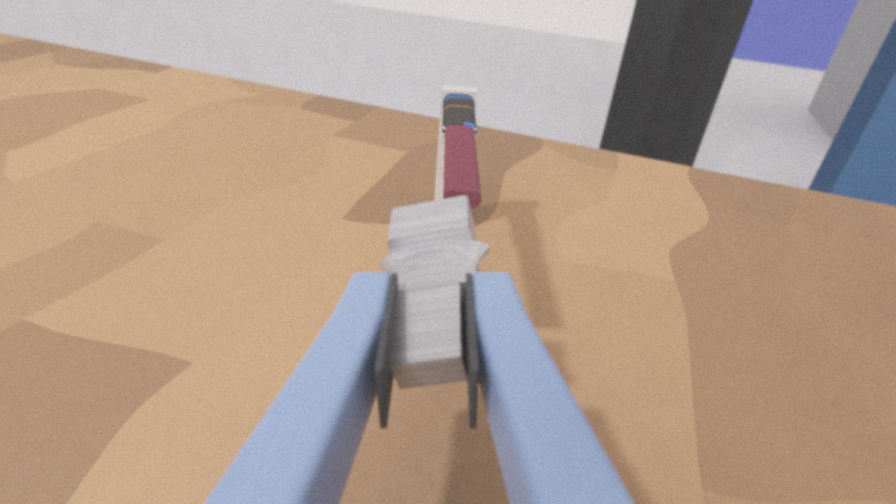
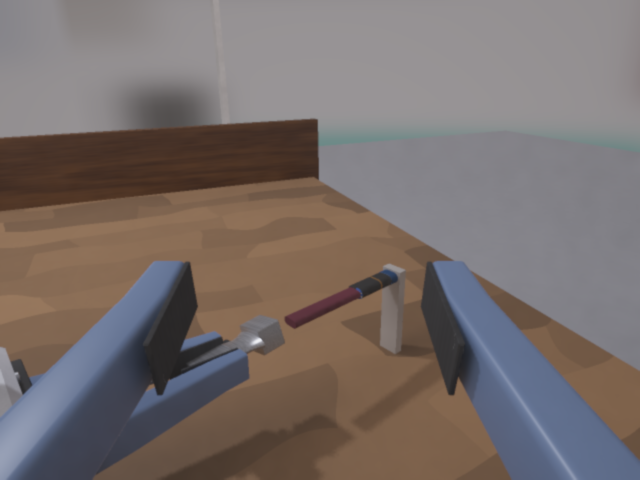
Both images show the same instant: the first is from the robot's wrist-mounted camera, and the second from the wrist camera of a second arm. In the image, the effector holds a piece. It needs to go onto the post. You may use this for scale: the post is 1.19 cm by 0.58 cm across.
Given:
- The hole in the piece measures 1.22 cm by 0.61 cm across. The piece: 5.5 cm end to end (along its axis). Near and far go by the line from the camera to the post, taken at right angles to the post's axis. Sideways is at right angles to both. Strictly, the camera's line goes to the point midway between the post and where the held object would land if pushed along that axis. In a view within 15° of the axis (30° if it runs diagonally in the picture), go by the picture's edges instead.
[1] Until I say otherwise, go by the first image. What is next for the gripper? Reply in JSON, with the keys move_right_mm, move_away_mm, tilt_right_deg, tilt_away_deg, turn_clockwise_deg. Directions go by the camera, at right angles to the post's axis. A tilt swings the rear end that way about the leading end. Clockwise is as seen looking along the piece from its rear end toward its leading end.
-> {"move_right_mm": 8.1, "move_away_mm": -4.0, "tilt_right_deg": 0, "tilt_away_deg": -5, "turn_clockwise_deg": 16}
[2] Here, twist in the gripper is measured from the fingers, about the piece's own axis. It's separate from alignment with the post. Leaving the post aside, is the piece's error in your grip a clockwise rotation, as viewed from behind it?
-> No
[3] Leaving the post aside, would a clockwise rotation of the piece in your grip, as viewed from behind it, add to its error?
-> No
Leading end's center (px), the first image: (435, 224)
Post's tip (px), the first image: (462, 199)
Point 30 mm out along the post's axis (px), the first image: (464, 253)
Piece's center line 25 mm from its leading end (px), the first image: (432, 280)
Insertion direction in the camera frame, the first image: [0.00, -0.55, 0.83]
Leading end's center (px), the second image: (272, 328)
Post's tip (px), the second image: (290, 322)
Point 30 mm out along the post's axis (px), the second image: (249, 341)
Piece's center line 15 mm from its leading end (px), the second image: (252, 339)
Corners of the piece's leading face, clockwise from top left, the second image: (259, 314), (278, 319), (285, 343), (266, 337)
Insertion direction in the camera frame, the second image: [0.75, -0.26, 0.61]
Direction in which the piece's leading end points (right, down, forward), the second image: [0.74, -0.34, 0.58]
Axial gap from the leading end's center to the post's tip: 8.3 mm
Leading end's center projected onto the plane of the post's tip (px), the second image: (282, 323)
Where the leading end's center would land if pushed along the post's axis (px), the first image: (436, 210)
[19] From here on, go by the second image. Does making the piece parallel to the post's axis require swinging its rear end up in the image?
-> Yes
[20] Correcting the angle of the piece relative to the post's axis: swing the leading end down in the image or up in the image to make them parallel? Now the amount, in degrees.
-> 4° down
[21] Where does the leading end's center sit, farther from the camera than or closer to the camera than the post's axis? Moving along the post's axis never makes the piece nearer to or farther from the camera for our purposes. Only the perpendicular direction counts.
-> Farther
